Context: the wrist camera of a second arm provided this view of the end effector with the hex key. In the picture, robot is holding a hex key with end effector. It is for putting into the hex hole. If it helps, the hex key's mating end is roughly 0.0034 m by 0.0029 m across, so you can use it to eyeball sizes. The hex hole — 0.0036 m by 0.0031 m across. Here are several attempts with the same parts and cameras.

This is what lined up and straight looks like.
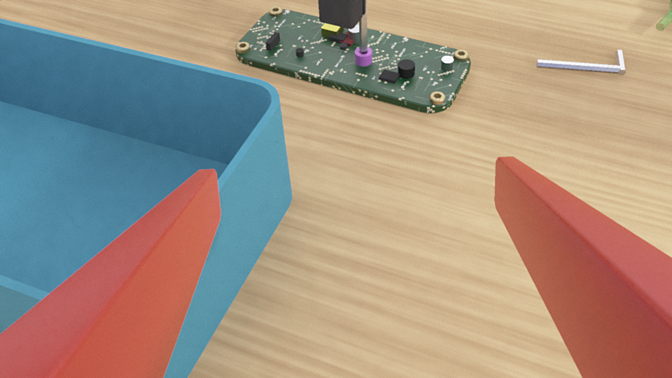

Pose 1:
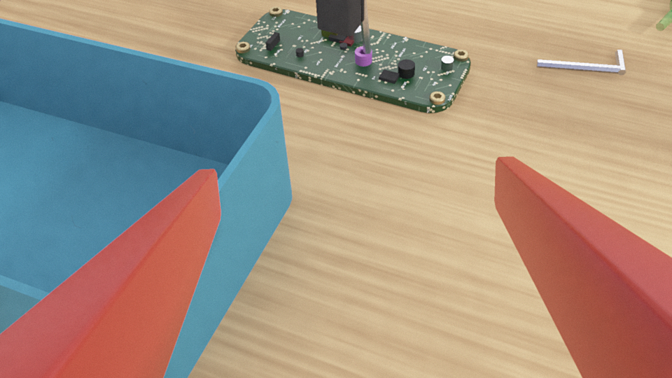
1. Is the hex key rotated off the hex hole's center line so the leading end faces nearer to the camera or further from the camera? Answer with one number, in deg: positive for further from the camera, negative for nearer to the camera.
+5
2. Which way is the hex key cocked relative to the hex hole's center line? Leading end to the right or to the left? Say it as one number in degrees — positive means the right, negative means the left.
+4
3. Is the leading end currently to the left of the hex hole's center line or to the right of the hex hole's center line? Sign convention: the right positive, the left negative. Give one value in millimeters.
+1.7

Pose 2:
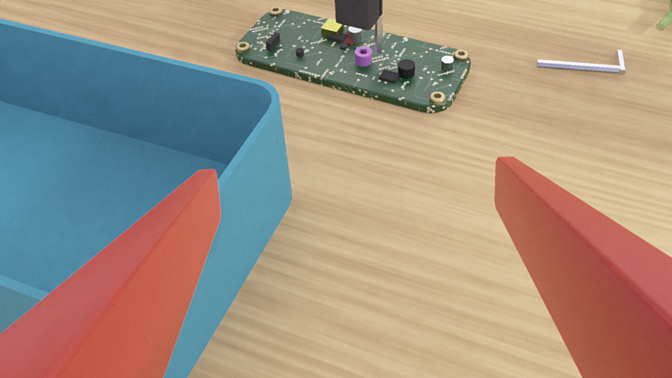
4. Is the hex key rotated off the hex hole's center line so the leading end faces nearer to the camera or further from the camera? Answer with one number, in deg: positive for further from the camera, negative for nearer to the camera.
0
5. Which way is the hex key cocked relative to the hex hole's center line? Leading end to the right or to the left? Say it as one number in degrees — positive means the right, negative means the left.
0
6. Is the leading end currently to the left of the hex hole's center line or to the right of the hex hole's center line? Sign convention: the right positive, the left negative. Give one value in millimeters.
+6.4

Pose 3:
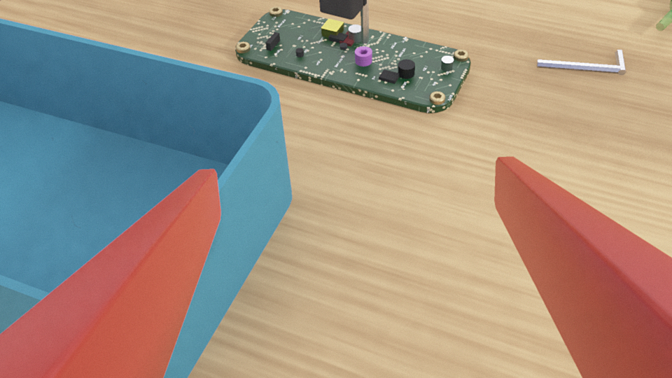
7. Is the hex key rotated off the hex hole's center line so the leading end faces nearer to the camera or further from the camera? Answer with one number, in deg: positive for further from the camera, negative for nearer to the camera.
0
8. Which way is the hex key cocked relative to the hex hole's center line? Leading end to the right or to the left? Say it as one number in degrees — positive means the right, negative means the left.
0
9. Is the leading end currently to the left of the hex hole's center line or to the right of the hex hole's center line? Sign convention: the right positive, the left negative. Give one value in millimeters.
+0.7

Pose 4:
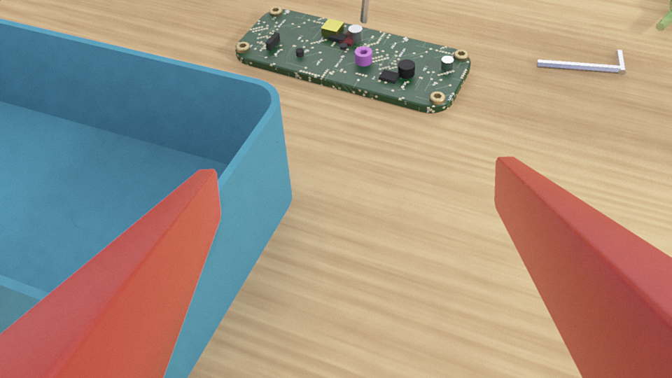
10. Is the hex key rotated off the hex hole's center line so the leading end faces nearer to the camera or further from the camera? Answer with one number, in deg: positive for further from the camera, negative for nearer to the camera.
+2
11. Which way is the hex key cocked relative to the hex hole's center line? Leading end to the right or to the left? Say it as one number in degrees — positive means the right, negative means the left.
-6
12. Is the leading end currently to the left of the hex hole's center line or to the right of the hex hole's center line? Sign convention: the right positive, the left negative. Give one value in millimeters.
+0.3

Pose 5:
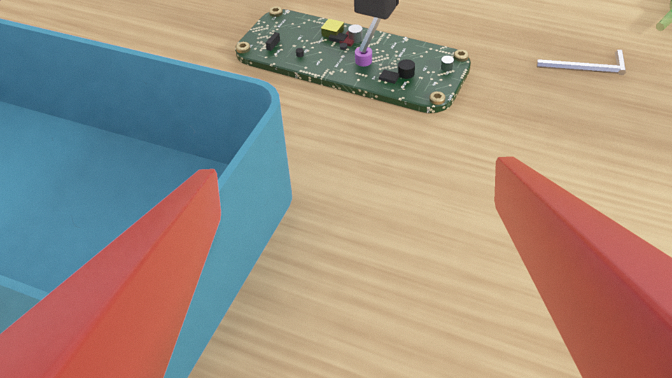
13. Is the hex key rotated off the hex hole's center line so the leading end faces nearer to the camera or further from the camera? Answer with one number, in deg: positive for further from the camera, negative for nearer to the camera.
-18
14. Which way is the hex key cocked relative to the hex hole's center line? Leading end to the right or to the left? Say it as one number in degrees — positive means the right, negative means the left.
-26
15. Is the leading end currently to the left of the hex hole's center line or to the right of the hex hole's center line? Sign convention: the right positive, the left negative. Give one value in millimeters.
-0.7

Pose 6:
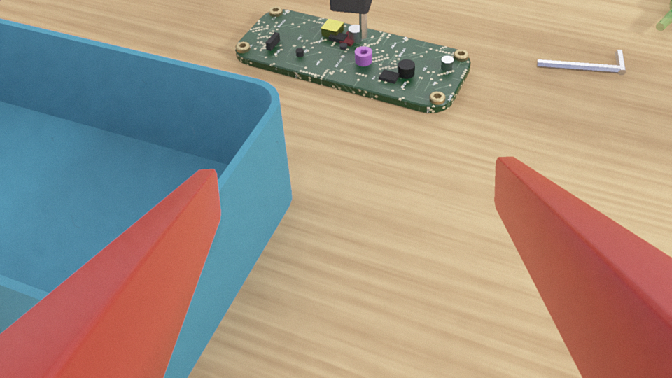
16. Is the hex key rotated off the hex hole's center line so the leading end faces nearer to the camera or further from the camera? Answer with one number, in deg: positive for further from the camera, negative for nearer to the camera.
0
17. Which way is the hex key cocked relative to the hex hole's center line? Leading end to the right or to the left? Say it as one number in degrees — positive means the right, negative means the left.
0
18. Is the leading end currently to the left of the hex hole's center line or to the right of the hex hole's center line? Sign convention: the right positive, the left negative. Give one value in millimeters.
+0.1
